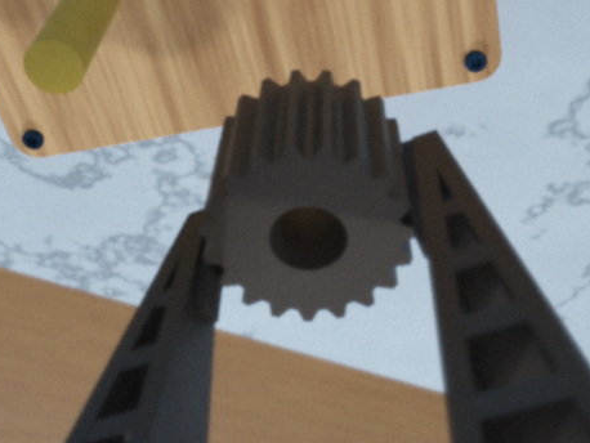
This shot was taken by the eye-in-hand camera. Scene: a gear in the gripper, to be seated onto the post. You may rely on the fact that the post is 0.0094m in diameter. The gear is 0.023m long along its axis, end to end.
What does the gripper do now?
Tilt the gear's back end 2° to the far side, pivoting on its leading end. Move the gear 42.2 mm left and 1.5 mm to the near side. Then slide it straight on.
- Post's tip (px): [53, 67]
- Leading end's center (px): [310, 152]
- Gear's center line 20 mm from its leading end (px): [308, 225]
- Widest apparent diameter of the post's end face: 63 px
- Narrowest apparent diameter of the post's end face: 51 px
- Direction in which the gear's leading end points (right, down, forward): [0.01, -0.50, 0.87]
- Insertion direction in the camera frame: [0.01, -0.54, 0.84]
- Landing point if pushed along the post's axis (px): [310, 144]
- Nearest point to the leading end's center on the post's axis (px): [49, 75]
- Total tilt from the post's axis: 3°
